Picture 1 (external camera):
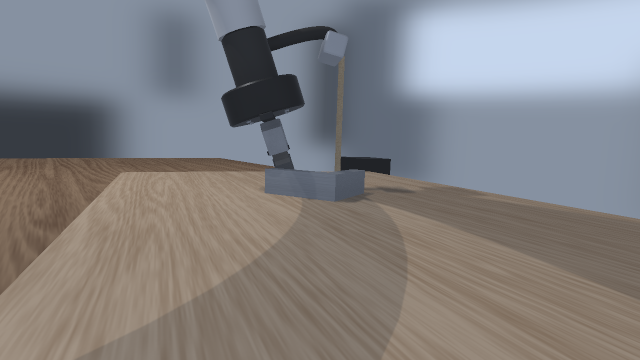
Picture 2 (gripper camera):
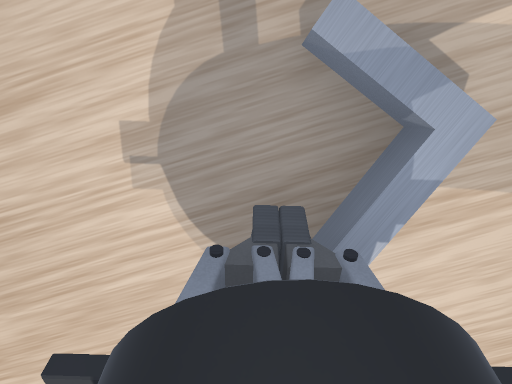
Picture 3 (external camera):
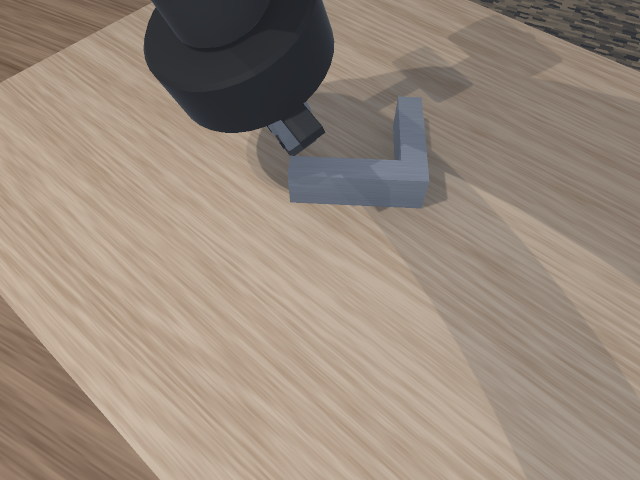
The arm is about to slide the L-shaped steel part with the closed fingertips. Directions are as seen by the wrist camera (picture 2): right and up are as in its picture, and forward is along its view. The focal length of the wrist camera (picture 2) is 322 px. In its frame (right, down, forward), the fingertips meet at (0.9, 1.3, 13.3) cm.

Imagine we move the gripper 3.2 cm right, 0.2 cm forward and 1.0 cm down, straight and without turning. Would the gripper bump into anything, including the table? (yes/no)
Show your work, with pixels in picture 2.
Path of the gripper's tip: (277, 224) to (352, 248)
Height above the table: 1.7 cm to 1.7 cm
After 0.6 cm, a finger hits the L-shaped steel part at (321, 265).
Answer: yes

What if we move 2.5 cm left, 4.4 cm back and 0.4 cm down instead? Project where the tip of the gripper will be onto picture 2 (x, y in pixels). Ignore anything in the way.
(198, 256)

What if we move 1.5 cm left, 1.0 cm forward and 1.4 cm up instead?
(241, 190)

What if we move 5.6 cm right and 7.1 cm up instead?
(413, 51)

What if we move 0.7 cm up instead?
(277, 206)

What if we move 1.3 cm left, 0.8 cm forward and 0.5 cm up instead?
(246, 211)
